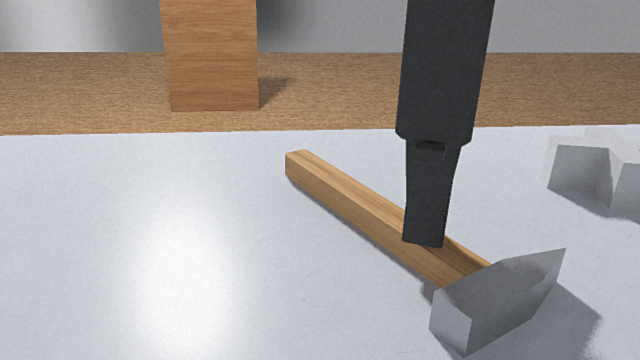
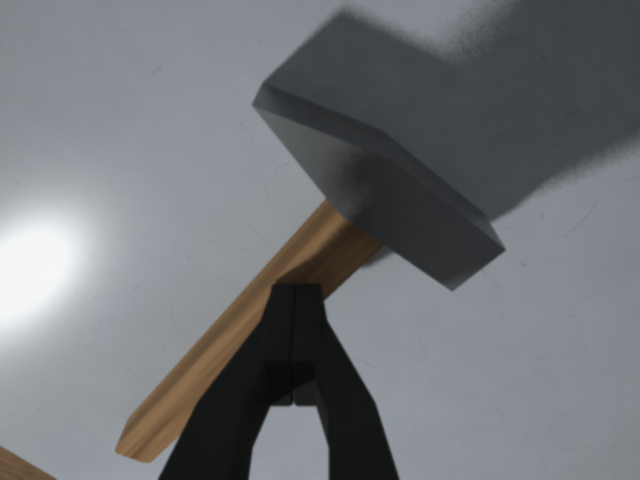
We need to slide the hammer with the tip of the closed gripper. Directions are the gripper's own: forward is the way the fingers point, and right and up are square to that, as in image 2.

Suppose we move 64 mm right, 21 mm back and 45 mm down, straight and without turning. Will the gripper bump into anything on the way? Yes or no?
No

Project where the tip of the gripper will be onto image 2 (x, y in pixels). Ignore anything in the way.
[482, 438]

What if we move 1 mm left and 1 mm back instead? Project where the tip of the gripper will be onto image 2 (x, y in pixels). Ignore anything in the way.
[295, 308]
